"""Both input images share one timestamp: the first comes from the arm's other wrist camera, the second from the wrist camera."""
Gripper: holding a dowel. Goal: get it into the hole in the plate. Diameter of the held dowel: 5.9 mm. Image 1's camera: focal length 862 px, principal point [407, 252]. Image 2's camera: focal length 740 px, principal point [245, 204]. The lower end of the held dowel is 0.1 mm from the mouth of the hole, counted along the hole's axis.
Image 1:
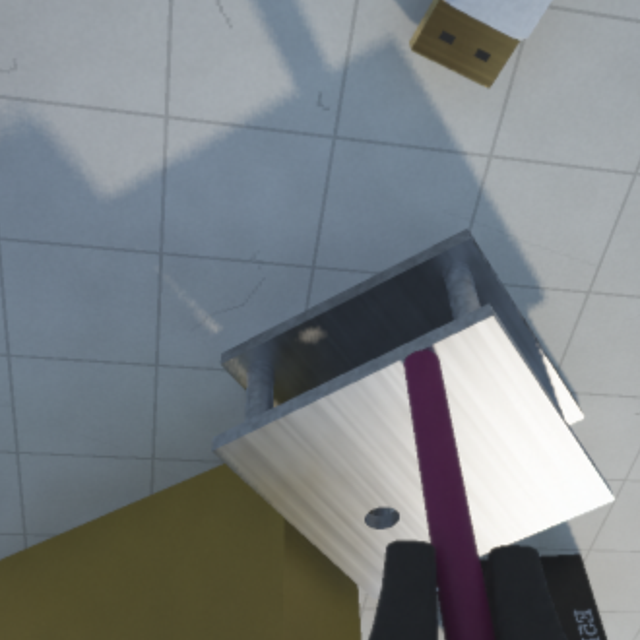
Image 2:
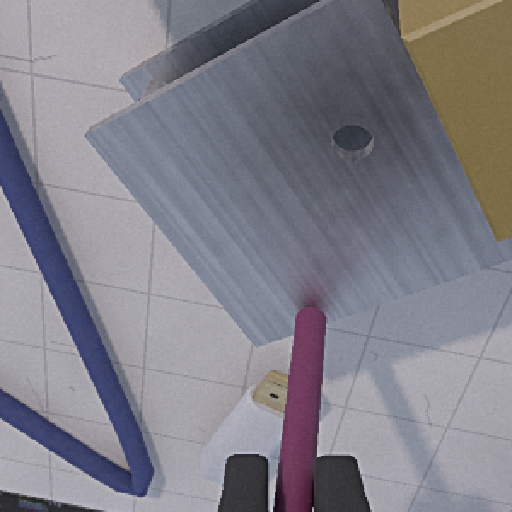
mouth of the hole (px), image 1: [382, 518]
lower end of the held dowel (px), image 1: [421, 363]
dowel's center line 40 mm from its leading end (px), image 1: [460, 585]
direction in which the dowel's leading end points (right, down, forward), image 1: [-0.11, -0.58, 0.81]
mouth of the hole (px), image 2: [352, 143]
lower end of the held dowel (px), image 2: [311, 318]
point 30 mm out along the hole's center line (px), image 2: [347, 263]
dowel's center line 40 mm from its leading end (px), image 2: [293, 508]
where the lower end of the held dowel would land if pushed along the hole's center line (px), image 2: [311, 318]
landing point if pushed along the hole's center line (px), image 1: [421, 363]
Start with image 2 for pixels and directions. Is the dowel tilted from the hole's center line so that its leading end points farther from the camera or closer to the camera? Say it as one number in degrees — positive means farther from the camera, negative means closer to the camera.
0.0
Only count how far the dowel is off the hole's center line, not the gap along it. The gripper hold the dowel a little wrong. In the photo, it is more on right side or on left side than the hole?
Left side
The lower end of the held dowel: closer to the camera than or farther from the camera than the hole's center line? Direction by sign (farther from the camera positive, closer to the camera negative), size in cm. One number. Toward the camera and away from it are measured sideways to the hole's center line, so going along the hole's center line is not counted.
3.92
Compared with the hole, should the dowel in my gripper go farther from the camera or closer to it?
It should go closer to the camera.
